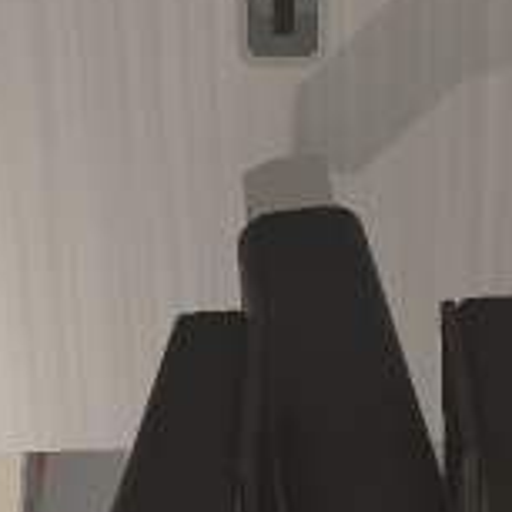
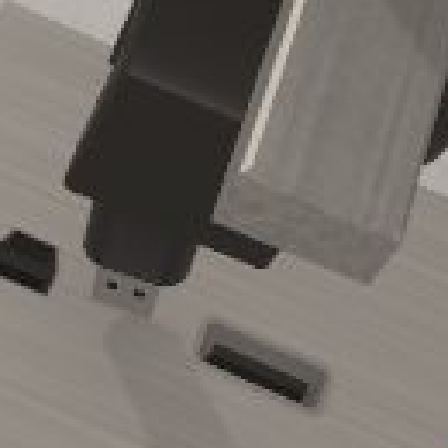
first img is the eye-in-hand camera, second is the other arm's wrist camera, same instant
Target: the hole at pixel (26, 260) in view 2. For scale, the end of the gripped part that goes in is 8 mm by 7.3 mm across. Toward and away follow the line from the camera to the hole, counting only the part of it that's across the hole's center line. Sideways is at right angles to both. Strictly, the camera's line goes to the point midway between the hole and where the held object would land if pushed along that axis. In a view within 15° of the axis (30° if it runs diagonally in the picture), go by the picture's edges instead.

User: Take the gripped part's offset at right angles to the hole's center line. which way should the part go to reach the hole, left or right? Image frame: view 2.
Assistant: left

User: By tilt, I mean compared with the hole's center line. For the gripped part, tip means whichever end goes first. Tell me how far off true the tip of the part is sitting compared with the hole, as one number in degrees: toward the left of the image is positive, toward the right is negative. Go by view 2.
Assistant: -7°

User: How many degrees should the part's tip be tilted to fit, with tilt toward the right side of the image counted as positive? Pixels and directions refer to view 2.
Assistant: -7°

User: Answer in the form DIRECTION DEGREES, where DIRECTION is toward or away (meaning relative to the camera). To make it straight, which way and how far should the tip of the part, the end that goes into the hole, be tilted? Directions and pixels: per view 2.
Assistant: toward 9

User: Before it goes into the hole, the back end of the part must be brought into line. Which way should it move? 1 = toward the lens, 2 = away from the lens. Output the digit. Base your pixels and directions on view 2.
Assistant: 2
